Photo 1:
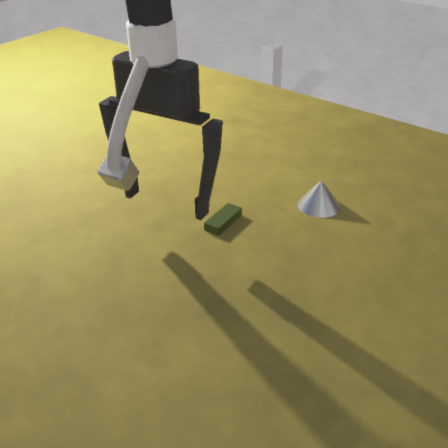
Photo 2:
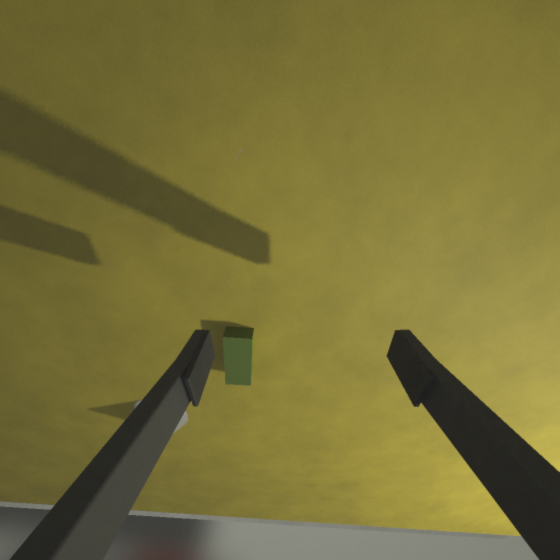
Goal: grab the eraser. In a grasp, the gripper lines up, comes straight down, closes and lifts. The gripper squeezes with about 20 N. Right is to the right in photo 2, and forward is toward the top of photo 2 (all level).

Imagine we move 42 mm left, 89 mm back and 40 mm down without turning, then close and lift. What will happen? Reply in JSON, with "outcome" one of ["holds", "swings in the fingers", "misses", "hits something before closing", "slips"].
{"outcome": "holds"}

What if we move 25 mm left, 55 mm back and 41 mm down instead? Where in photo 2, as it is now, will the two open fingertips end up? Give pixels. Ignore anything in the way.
(207, 355) and (320, 355)

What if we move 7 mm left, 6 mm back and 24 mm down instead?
(213, 322) and (358, 322)

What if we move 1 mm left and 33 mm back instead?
(219, 383) and (375, 383)

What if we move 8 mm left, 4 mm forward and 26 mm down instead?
(211, 307) and (360, 306)

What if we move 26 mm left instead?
(163, 342) and (339, 342)
